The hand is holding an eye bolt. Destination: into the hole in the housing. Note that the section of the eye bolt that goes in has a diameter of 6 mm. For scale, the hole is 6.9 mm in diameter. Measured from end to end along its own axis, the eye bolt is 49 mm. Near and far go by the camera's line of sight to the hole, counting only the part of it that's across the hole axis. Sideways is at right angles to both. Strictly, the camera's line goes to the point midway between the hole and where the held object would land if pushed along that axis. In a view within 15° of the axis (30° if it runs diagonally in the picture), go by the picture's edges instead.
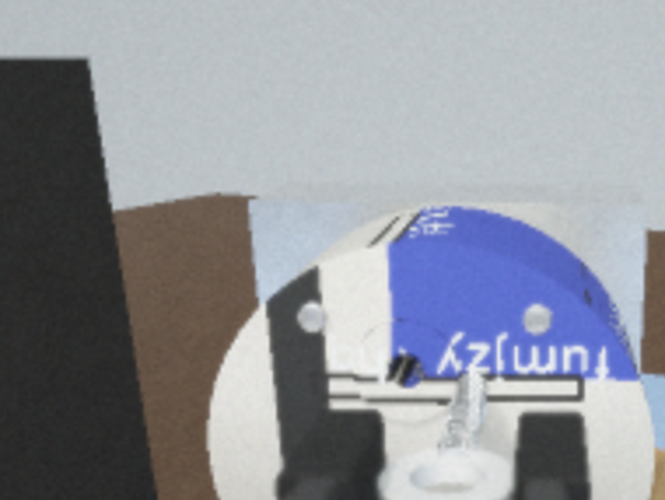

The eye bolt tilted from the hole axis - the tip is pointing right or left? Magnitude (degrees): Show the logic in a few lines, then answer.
Tip at x=472, y=387
30 mm back along its center line: x=455, y=458
If it were straight, that would be at x=455, y=458
The difference has a component of 0.0 px right
At about 6.74 px/mm, that's 0.0 / 6.74 = 0.0 mm
Its rear end leans asin(0.0 / 30) = 0° that way
=> 0°

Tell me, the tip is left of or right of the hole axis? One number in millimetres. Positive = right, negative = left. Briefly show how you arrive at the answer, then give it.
Tip at x=472, y=387, hole at x=405, y=372
Gap along the axis ≈ 7.1 mm
Pushed straight in, it lands at x=475, y=374
Its miss has a component of 66.3 px right
Scale that way ≈ 5.35 px/mm
Offset = 66.3 / 5.35 = 12.4 mm
=> 12.4
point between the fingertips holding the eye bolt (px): x=452, y=462
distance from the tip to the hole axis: 13.1 mm
